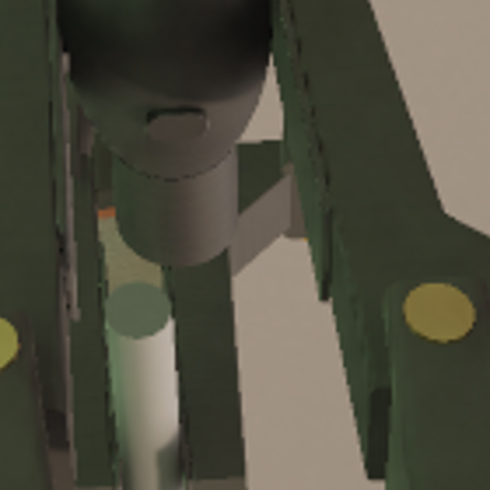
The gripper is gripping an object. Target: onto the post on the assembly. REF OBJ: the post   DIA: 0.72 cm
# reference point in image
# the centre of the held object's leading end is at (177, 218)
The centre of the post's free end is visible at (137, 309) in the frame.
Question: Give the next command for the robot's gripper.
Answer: Shift the object 4.7 mm left and 1.8 mm away from the camera. Then guide it straight on.
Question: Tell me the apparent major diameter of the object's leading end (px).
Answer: 122 px
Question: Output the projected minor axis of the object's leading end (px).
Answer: 97 px
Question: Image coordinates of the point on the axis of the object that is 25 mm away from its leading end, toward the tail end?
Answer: (166, 38)
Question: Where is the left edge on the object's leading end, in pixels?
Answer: (116, 222)
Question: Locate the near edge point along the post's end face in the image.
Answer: (139, 338)
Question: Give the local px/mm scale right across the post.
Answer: 9.4
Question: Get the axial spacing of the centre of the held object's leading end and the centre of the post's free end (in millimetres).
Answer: 16.7 mm
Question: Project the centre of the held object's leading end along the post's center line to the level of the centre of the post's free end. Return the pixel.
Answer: (183, 322)
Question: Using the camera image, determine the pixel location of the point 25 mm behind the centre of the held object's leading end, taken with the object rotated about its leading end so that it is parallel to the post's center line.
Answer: (166, 38)
